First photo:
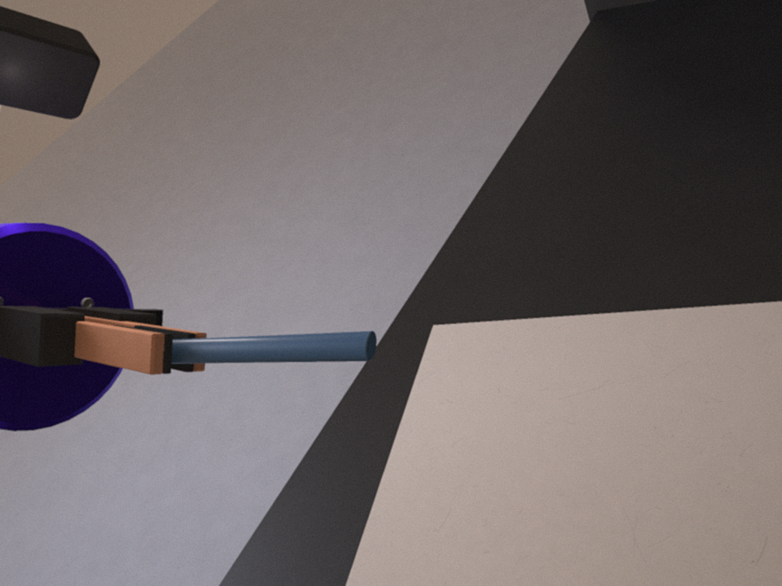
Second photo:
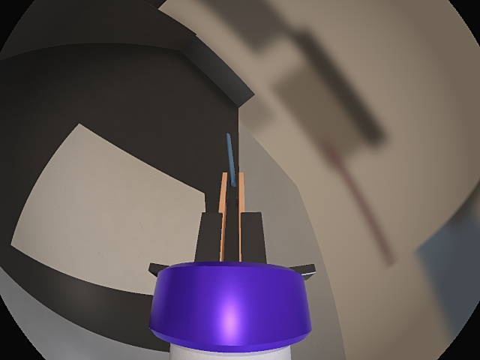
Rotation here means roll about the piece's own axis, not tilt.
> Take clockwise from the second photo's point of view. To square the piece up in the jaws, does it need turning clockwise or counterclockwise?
Clockwise
